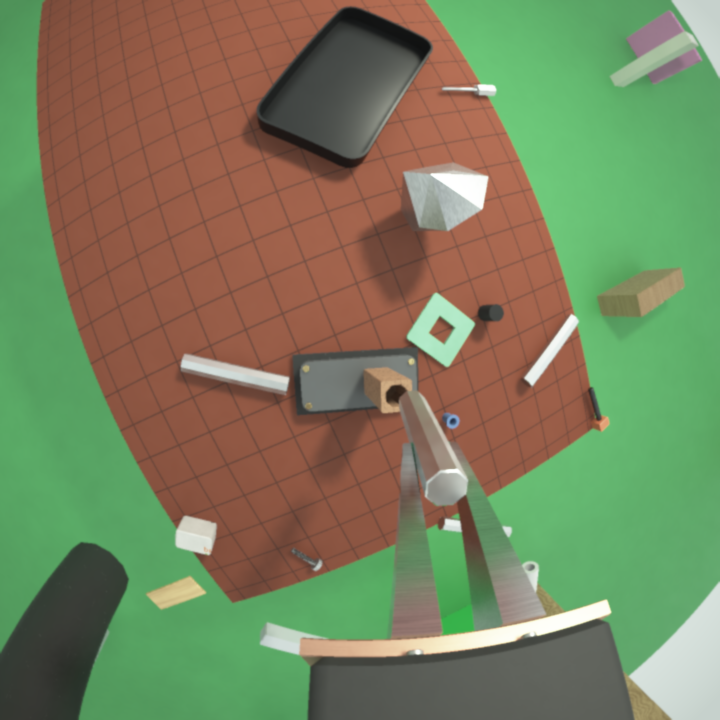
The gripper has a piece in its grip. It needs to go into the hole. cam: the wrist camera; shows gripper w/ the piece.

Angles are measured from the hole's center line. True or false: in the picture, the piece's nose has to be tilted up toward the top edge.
False

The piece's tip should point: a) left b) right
a

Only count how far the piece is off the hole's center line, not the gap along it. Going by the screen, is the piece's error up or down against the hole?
The error is up on the screen.
